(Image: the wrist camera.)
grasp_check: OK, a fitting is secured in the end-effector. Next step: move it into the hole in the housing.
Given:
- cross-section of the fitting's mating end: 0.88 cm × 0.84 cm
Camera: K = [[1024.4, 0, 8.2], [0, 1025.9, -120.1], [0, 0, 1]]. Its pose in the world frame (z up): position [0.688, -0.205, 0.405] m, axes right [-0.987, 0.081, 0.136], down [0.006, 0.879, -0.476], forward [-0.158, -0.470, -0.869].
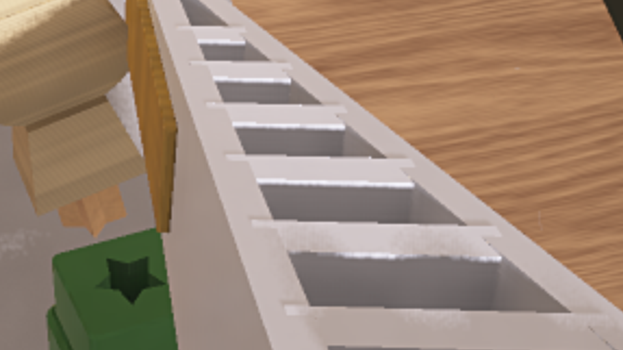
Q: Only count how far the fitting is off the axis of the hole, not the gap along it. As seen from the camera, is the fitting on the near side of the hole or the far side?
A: near
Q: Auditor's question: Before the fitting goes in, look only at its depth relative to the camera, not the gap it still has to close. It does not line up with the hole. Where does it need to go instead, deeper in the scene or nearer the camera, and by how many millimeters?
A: Deeper in the scene, 1.6 mm
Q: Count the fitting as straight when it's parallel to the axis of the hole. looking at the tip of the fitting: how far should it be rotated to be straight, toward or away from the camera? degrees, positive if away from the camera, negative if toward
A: -4°
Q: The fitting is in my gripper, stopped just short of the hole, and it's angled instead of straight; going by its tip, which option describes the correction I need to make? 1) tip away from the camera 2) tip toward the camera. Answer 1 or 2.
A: 2
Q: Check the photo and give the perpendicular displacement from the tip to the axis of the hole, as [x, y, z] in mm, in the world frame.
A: [-4.4, -0.9, 0.0]
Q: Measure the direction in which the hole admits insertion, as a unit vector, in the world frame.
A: [-0.13, 0.67, -0.73]
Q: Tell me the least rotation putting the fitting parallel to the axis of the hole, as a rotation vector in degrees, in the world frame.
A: [1, -8, -8]
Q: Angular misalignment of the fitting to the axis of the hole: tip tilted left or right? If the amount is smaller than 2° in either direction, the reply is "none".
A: right
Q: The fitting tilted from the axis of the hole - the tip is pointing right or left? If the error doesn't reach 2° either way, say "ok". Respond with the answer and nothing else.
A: right
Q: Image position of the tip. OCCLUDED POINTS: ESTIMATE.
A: (95, 214)
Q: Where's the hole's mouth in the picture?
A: (129, 277)
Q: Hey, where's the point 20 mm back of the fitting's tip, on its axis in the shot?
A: (57, 95)
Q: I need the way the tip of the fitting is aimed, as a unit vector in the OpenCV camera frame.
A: [0.27, 0.88, 0.38]
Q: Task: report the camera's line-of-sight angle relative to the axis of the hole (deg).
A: 48
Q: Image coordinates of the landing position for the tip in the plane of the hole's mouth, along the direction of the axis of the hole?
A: (99, 286)
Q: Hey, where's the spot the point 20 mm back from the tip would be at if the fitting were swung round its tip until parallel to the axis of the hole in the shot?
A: (86, 86)
